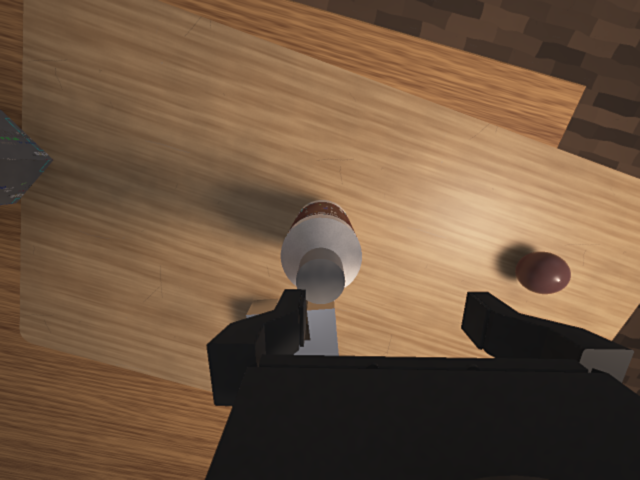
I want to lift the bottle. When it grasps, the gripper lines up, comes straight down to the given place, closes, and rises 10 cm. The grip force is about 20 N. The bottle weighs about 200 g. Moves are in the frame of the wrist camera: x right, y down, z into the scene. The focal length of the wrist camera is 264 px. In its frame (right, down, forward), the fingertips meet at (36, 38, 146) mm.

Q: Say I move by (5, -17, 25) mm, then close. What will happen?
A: A finger hits the bottle on the way in.

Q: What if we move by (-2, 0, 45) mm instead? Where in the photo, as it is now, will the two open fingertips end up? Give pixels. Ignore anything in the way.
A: (306, 292) and (426, 293)

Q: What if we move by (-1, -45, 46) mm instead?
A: (308, 230) and (428, 231)

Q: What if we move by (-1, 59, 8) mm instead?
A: (305, 404) and (454, 407)

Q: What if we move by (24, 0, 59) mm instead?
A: (341, 288) and (453, 289)

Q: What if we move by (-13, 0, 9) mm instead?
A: (284, 303) and (432, 306)

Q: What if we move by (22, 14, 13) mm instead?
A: (343, 326) and (488, 328)

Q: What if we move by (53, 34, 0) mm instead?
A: (402, 368) and (560, 370)
